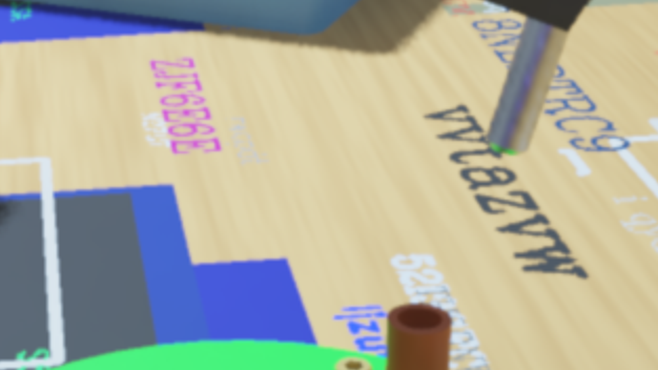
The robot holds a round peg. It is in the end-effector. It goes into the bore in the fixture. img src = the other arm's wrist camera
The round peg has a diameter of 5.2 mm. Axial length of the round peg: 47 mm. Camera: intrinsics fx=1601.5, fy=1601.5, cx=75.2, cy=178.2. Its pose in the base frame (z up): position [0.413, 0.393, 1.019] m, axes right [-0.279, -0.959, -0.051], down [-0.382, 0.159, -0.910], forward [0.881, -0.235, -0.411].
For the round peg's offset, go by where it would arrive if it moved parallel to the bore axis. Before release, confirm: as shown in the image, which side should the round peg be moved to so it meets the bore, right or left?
Left
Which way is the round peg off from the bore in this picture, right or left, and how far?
Right, 9 mm
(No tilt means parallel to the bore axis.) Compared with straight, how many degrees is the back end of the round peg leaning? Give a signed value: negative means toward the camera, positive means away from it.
+7.7°
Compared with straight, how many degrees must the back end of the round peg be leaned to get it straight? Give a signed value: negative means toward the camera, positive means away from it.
-7.7°
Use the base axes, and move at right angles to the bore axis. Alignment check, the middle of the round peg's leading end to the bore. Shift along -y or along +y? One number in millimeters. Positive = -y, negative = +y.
-8
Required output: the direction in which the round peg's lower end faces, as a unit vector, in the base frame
[0.01, 0.28, -0.96]
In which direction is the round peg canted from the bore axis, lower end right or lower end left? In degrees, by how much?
left, 14.5°
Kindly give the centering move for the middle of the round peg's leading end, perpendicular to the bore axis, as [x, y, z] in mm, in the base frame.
[4.7, 7.8, 0.0]
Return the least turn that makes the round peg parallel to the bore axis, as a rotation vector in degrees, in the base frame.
[-16, 1, 0]
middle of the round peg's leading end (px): (504, 150)
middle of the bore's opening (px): (419, 318)
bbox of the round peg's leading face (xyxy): [490, 144, 518, 155]
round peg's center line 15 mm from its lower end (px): (545, 31)
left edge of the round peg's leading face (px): (490, 145)
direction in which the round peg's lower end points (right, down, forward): [-0.23, 0.91, 0.34]
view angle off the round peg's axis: 75.3°
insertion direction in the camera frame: [0.05, 0.91, 0.41]
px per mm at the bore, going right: 8.0
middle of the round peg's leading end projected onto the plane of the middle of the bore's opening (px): (493, 324)
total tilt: 16.4°
